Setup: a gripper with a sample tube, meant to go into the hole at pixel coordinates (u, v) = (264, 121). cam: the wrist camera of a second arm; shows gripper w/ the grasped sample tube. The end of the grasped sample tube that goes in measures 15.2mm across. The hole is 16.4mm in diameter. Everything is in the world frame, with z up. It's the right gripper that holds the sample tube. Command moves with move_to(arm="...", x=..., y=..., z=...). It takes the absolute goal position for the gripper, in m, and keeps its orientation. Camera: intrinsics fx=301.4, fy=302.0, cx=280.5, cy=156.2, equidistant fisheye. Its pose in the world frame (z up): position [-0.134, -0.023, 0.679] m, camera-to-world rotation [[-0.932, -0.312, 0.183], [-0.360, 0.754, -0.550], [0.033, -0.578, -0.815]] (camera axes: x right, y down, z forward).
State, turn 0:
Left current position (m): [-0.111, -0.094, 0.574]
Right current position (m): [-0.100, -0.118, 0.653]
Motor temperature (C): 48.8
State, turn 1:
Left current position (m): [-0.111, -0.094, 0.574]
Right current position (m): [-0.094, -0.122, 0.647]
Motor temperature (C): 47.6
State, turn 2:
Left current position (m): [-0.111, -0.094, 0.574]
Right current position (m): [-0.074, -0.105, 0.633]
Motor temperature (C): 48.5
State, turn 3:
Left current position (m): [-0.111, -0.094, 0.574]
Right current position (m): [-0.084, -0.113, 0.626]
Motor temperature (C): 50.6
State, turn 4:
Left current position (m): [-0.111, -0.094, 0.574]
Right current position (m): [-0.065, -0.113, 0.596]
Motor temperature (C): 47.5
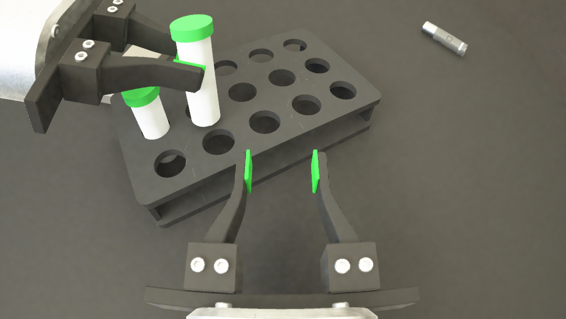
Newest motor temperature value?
47.5 C
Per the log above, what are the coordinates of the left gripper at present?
[-0.111, -0.094, 0.574]
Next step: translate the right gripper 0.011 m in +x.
move_to(arm="right", x=-0.054, y=-0.113, z=0.596)
